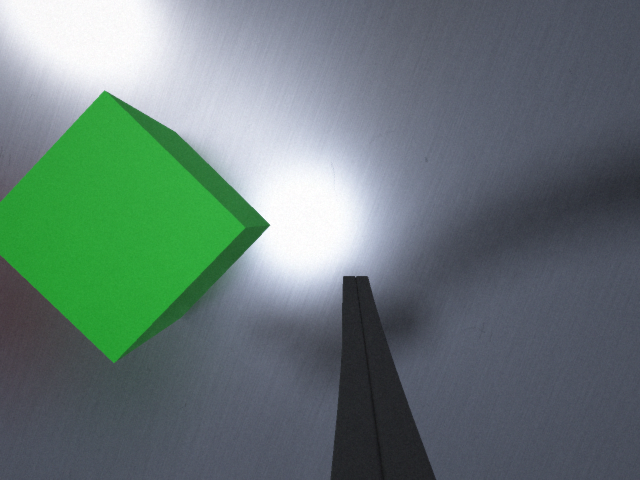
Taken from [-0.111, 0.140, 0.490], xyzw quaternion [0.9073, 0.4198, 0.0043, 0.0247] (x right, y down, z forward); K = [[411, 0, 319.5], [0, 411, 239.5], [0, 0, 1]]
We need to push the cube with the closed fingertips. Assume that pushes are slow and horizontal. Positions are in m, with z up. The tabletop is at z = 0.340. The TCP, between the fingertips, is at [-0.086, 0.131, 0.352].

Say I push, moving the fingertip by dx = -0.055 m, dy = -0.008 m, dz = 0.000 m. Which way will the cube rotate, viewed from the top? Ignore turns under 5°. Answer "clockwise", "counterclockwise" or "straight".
counterclockwise

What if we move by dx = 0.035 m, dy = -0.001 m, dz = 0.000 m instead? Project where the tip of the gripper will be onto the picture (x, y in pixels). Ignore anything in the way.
[418, 373]

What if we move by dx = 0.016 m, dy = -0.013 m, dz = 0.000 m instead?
[354, 355]
